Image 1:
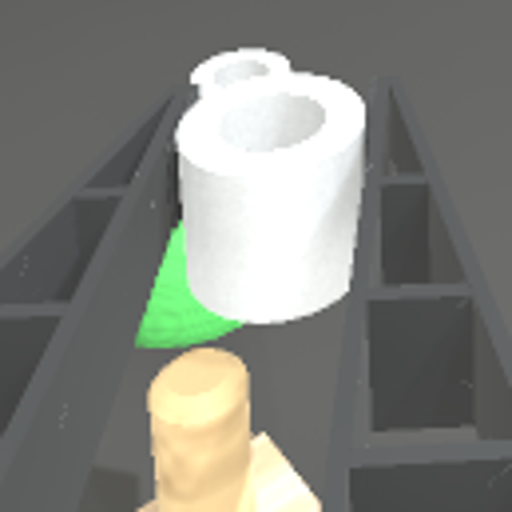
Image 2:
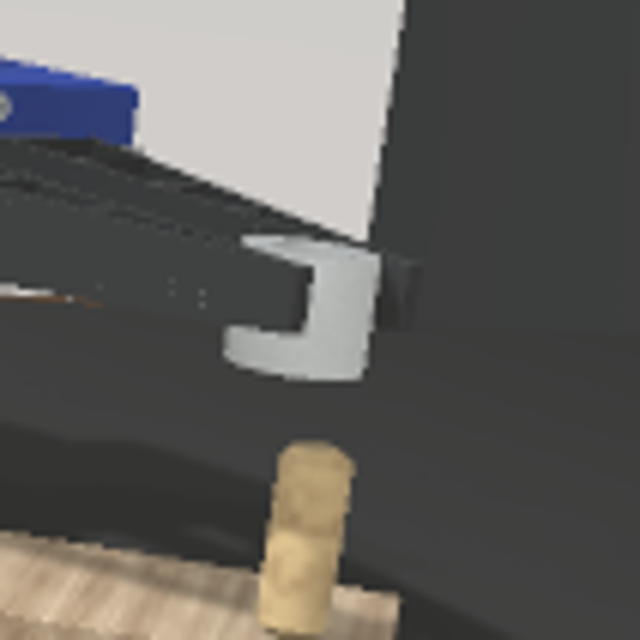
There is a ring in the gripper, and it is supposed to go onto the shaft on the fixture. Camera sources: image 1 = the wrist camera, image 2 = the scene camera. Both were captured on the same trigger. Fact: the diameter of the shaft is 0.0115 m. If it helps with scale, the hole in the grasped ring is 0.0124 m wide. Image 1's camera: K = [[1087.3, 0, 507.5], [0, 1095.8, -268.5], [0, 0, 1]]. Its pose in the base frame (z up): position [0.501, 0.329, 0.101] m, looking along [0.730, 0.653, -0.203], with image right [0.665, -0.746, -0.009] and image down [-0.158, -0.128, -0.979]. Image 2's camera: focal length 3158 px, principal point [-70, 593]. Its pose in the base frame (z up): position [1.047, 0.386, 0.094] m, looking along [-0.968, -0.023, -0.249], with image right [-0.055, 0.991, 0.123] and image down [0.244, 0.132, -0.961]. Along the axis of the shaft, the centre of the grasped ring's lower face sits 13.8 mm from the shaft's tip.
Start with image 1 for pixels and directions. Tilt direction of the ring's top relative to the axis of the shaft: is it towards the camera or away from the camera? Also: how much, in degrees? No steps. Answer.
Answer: 0°
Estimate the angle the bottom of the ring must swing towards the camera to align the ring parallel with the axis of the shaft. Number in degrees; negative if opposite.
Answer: 0
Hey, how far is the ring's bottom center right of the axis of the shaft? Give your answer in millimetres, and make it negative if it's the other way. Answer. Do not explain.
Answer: 10.5
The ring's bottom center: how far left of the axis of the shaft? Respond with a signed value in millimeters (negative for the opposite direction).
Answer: -10.5
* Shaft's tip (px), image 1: [197, 371]
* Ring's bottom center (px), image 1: [280, 259]
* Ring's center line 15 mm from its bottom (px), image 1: [273, 145]
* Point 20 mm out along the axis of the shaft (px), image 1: [185, 222]
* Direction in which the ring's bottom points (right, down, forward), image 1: [0.01, 0.98, 0.20]
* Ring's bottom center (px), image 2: [293, 365]
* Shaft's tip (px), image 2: [318, 448]
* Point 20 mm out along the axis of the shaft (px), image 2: [338, 322]
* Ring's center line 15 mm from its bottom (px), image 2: [308, 268]
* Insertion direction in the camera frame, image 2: [-0.12, 0.96, 0.25]
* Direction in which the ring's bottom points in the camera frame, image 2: [-0.12, 0.96, 0.25]
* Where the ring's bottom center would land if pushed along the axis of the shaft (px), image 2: [279, 453]
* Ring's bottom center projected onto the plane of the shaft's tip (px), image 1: [286, 359]
